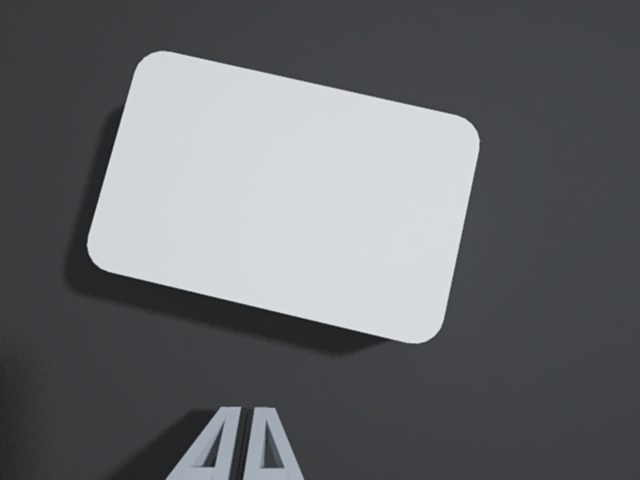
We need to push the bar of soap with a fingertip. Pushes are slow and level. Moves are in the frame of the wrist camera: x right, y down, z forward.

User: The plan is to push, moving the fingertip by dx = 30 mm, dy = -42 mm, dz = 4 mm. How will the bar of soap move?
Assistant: It slides, and turns counterclockwise by about 25° (seen from above).

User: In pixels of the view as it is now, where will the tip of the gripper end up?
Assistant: [375, 240]

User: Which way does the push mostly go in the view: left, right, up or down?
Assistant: up

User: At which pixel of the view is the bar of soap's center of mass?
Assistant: [288, 202]
